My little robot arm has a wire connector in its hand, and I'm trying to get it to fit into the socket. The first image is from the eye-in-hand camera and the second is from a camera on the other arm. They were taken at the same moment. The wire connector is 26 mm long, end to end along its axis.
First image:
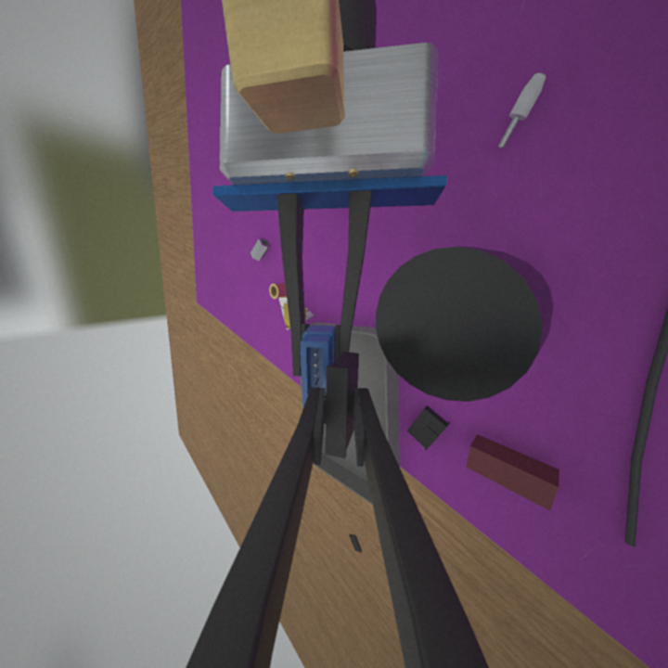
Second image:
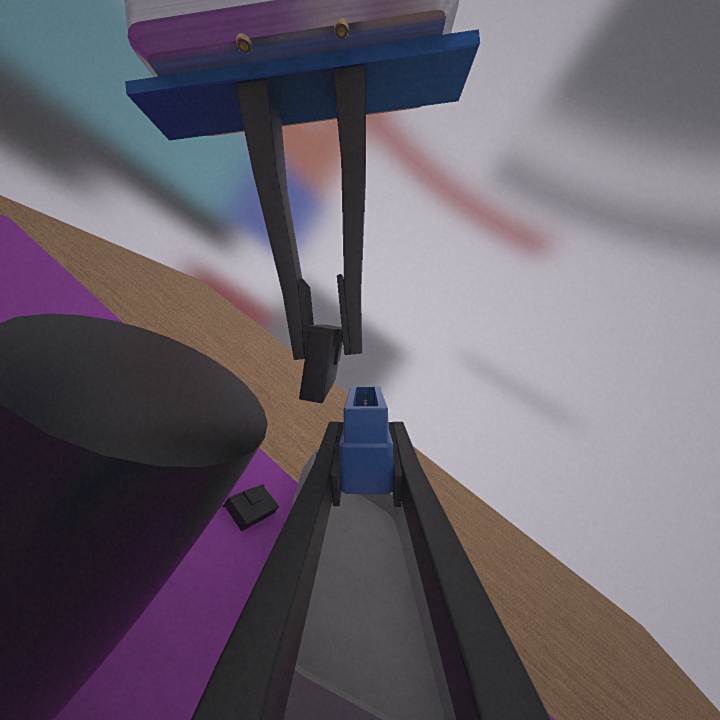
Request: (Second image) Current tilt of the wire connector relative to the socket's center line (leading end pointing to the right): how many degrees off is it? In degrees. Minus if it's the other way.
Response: -10

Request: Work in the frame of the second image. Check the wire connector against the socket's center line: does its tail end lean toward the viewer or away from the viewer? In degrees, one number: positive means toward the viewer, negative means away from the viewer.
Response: 5

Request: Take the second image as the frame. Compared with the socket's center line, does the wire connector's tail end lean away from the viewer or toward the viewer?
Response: toward

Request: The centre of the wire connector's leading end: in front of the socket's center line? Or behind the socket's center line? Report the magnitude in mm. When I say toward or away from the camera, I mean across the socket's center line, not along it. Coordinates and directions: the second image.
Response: 2.6 mm behind

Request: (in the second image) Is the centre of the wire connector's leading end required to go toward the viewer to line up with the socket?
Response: yes
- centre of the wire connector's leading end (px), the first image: [349, 388]
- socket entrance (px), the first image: [315, 381]
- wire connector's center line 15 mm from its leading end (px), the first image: [342, 401]
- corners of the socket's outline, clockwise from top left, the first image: [305, 346], [322, 347], [323, 414], [307, 413]
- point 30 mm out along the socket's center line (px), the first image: [302, 416]
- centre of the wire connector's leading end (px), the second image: [320, 388]
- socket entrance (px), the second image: [365, 395]
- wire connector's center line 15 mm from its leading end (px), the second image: [325, 352]
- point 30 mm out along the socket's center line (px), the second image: [364, 321]
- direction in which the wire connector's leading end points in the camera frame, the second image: [-0.17, 0.98, 0.12]
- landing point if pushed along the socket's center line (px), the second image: [320, 394]
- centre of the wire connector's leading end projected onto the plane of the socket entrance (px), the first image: [350, 385]

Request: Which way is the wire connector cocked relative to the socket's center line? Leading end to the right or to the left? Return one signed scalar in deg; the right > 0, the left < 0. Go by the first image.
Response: 11

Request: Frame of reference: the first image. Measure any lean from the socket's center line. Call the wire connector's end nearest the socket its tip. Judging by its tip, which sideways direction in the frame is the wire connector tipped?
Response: Right
